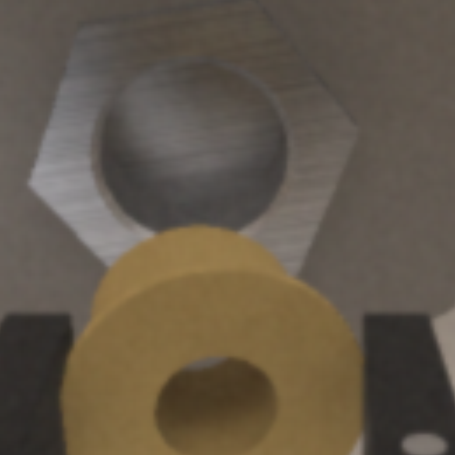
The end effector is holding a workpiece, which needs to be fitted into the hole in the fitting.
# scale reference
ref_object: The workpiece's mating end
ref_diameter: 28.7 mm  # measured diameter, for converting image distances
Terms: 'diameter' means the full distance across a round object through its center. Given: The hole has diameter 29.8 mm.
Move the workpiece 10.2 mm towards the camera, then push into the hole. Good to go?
Not yet. Tilt the workpiece's tail end 6 deg left and 2 deg towards the camera, pivoting on its leading end. Then make that move, and slide it straight in.

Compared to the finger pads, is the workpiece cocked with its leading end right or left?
left

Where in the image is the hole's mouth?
(194, 157)

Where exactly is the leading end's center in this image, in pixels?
(195, 321)

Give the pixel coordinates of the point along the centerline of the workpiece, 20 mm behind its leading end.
(213, 397)

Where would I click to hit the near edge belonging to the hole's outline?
(192, 64)

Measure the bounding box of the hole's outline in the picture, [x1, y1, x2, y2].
[99, 64, 288, 244]

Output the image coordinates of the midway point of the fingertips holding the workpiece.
(219, 370)

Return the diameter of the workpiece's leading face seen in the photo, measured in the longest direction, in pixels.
208 px

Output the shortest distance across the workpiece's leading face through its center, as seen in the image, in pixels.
180 px

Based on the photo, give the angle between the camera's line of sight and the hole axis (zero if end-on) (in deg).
20 deg

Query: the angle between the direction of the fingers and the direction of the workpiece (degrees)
12 deg

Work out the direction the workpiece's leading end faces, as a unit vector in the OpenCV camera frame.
[-0.19, -0.53, 0.83]

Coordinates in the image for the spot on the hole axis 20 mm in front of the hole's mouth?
(195, 206)

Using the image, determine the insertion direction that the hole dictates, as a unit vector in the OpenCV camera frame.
[-0.09, -0.50, 0.86]

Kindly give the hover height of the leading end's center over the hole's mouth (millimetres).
36.7 mm

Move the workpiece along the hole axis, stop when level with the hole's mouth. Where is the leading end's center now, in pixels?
(193, 218)

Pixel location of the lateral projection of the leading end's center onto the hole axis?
(196, 253)

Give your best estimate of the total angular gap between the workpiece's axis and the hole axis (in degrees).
6 deg
